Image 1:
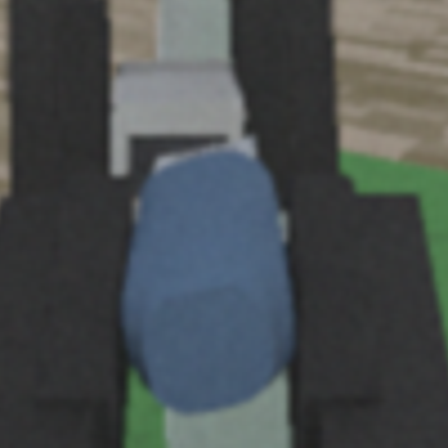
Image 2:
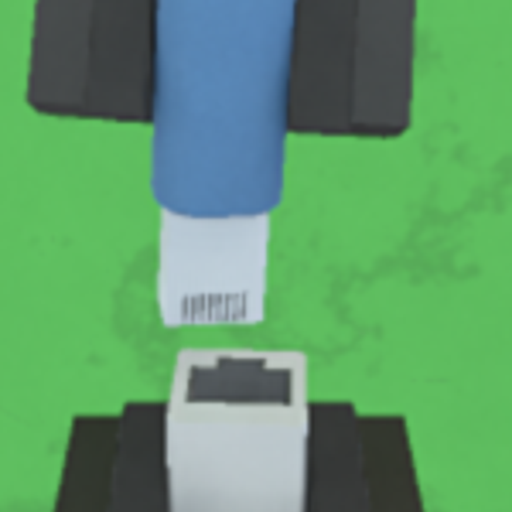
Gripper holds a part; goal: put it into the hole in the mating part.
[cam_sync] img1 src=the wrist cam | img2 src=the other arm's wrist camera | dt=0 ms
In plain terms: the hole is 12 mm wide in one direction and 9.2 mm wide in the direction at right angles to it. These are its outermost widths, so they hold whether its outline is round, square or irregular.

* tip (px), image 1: (210, 175)
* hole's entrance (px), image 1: (177, 166)
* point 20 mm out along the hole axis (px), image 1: (182, 218)
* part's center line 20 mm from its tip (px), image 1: (209, 233)
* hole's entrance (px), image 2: (239, 385)
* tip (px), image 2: (209, 310)
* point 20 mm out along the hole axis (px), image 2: (240, 236)
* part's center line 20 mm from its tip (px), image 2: (217, 154)
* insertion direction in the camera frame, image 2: [0.00, 0.98, 0.21]
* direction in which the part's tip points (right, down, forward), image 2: [-0.05, 0.98, 0.21]
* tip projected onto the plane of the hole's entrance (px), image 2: (209, 394)
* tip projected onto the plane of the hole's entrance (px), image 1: (206, 148)

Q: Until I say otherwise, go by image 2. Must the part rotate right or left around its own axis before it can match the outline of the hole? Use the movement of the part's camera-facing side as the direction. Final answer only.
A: left

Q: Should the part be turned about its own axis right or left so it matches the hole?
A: left

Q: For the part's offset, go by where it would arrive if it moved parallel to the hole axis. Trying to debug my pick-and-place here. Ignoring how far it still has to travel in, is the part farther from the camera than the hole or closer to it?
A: Closer

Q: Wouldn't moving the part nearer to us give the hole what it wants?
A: No

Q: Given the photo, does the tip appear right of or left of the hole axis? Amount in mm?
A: 3.7 mm left

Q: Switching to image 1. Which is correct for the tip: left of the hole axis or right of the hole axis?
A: right
